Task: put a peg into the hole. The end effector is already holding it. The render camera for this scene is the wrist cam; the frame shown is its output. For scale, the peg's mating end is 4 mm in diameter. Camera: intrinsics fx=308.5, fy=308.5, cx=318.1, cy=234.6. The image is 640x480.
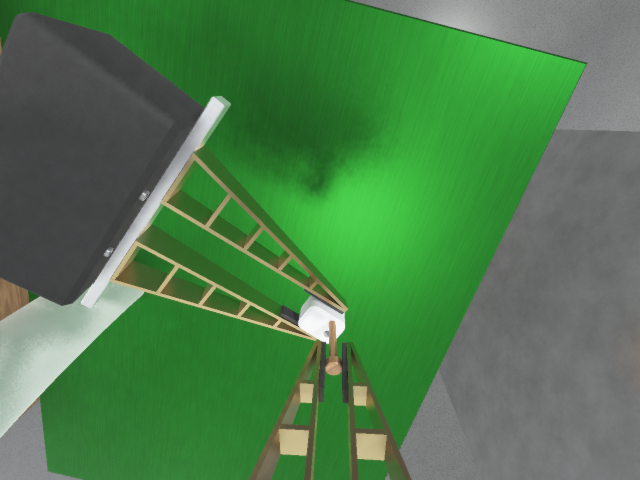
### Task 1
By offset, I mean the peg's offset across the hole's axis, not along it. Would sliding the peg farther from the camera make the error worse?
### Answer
No
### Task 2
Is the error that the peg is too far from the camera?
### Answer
No
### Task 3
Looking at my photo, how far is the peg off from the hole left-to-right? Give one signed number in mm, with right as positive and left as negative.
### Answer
+2.6 mm
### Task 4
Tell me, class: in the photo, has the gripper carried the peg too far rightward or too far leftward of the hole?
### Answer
It has carried it too far rightward.
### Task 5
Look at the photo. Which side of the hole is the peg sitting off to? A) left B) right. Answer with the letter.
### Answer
B
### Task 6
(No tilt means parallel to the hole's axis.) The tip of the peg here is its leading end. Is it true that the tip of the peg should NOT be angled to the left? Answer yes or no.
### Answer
yes
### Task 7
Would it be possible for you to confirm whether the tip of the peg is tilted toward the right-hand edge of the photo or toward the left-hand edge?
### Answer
It is tilted toward the left-hand edge.
